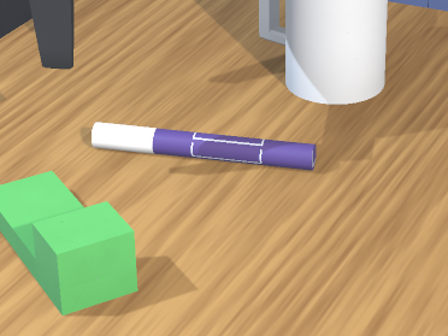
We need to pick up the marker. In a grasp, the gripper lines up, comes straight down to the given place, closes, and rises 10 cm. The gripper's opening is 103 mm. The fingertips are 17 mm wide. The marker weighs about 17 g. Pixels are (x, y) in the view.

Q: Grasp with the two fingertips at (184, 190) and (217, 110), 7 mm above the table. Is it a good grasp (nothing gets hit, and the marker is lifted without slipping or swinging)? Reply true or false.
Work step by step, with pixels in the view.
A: Way in: clear.
The fingers overlap it by 9 mm from their tips.
Width at the pads: 16 mm
Once gripped, the pads press on it head-on.
Weight: about 17 g
Center of mass: (201, 145), 0 mm horizontally from the middle of where it's gripped
The pads can hold that.
Answer: true
